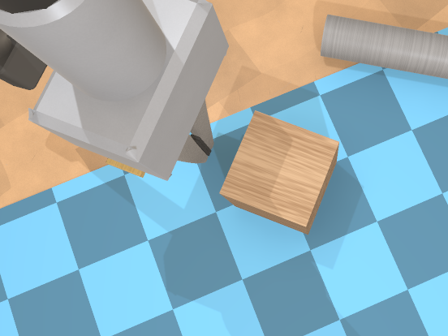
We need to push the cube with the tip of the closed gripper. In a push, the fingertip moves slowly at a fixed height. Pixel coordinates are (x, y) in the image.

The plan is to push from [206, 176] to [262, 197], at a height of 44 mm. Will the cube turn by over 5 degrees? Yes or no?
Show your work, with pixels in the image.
In the image, it goes mostly right.
The center of mass is at [283, 176].
The push's line passes below the center of mass.
Pushing right, below the center of mass, turns it counterclockwise.
Answer: Yes
